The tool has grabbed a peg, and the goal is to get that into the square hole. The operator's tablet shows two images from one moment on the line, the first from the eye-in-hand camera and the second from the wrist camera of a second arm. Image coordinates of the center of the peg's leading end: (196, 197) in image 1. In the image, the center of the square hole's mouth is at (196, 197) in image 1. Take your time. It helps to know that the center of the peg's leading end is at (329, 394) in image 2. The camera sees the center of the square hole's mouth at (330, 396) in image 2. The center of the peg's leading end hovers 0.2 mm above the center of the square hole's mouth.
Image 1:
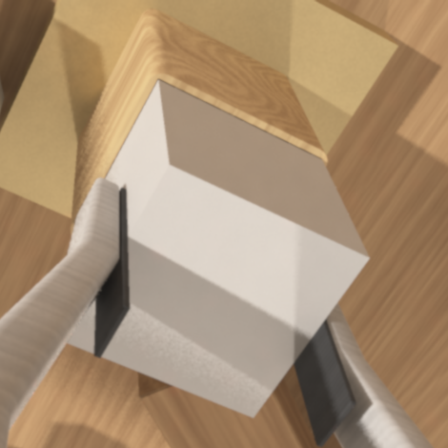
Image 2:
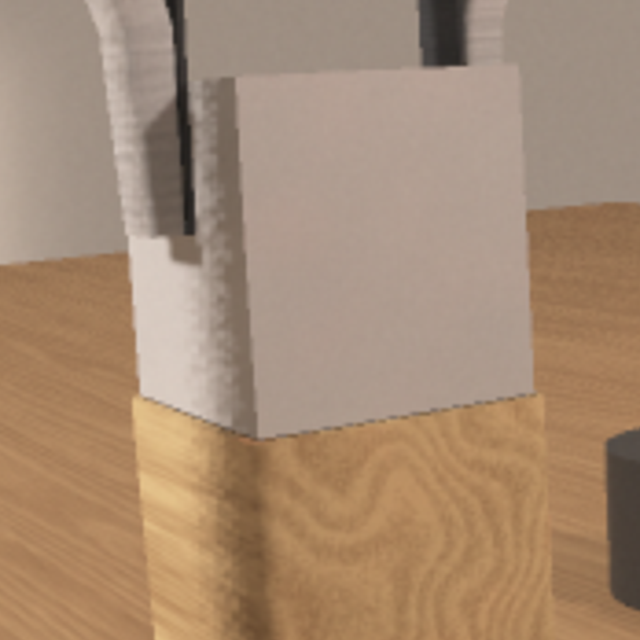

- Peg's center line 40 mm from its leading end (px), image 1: (214, 300)
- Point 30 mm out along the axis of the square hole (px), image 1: (209, 270)
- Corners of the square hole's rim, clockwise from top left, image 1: (158, 78), (323, 159), (229, 301), (74, 233)
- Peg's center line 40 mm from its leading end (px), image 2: (311, 78)
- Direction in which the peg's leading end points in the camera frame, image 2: [0.05, 0.99, 0.10]
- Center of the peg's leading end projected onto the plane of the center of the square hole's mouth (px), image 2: (329, 396)
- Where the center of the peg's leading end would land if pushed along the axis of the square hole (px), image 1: (196, 197)
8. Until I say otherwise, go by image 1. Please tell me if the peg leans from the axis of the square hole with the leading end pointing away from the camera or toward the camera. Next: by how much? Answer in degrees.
0 deg
